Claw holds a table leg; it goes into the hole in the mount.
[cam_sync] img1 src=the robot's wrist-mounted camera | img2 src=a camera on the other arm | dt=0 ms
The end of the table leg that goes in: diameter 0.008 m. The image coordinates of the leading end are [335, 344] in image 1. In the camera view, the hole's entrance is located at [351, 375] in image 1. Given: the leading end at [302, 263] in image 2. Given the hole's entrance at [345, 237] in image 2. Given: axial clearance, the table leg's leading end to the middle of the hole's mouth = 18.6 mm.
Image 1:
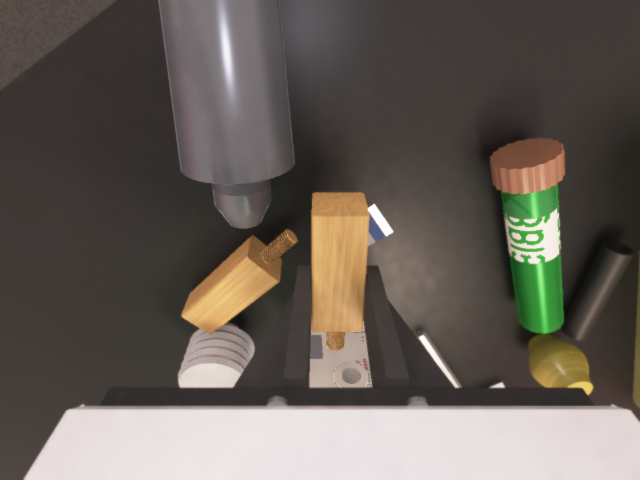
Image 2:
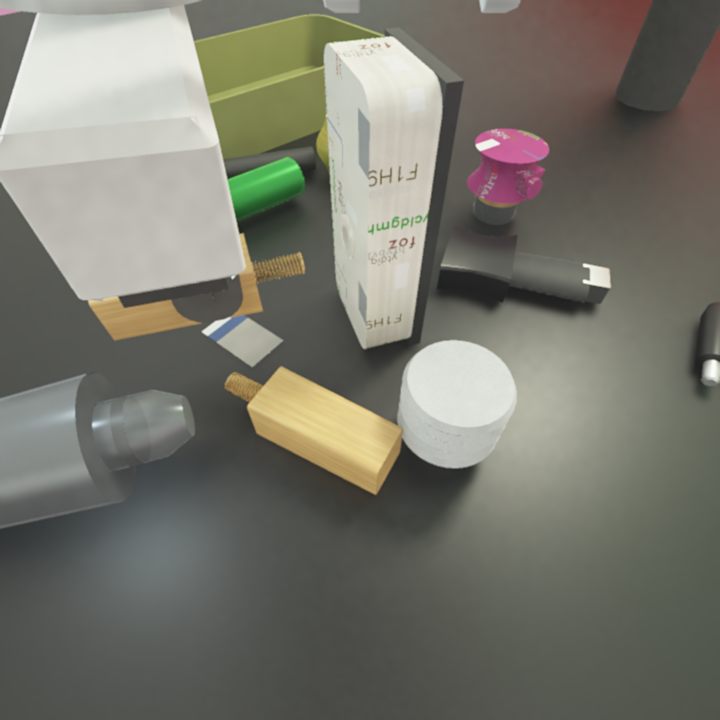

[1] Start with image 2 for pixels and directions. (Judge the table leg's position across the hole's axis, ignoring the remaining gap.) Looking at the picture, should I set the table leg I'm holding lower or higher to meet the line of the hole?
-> higher
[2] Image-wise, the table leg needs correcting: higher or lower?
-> Higher
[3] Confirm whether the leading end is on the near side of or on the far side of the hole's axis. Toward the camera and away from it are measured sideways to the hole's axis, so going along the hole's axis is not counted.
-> near side
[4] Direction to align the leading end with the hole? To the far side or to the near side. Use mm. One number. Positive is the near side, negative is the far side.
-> -5
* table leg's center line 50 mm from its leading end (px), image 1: [338, 247]
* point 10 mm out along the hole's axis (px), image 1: [352, 360]
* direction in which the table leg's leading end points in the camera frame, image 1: [0.00, 0.86, 0.52]
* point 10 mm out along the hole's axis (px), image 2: [319, 242]
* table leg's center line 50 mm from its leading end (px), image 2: [158, 292]
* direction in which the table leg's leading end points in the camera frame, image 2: [0.95, -0.24, 0.19]
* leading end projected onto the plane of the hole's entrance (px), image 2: [351, 252]
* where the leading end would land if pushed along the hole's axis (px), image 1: [334, 372]
